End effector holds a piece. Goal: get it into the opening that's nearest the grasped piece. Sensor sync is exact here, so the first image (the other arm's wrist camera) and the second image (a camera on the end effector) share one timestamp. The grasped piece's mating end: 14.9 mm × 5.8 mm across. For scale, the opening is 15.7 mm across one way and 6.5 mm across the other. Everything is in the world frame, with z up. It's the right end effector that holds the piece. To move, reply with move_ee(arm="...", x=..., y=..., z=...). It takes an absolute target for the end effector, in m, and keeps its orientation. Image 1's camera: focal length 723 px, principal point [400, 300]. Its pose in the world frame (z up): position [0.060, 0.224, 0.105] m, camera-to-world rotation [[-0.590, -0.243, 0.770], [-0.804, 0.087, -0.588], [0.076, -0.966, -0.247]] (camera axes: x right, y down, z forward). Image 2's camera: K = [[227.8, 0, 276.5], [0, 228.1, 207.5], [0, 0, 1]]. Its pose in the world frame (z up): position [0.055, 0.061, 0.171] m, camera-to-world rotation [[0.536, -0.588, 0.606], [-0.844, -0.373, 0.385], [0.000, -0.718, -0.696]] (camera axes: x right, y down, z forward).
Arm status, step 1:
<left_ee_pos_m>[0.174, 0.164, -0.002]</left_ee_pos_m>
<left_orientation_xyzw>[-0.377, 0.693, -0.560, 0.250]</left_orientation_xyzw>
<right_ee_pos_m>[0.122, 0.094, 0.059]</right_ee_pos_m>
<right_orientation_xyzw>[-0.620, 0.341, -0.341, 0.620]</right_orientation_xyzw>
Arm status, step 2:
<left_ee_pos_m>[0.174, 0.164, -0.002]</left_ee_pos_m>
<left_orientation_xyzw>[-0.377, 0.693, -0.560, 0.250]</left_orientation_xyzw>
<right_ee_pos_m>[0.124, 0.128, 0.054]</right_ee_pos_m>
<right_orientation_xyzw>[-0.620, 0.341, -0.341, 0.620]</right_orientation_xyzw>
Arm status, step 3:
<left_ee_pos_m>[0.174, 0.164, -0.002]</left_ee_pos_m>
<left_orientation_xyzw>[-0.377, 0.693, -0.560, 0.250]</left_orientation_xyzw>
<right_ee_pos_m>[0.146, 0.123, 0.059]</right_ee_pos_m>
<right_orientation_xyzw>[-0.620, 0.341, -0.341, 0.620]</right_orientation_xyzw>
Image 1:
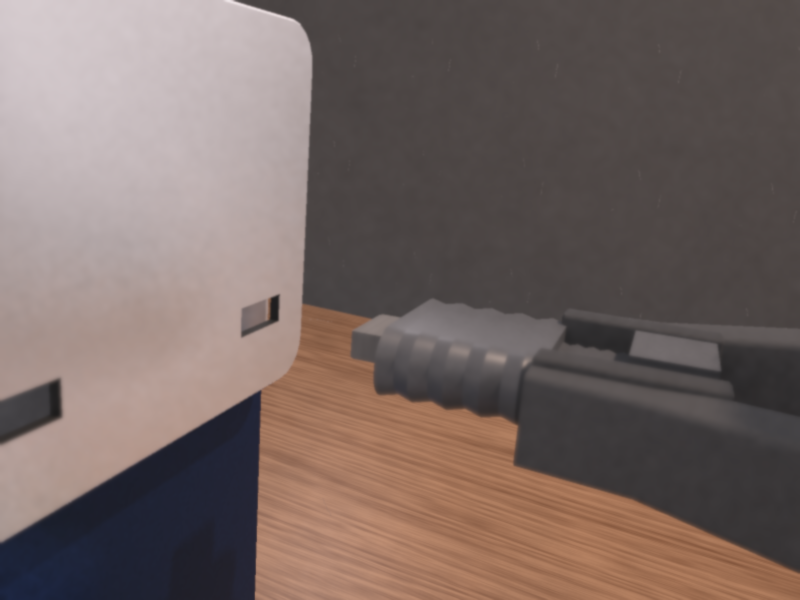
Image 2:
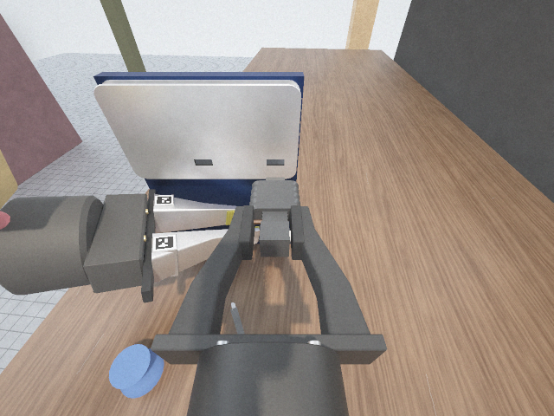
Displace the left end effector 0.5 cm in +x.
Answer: move_ee(arm="left", x=0.179, y=0.164, z=-0.002)

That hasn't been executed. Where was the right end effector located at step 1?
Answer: [0.122, 0.094, 0.059]
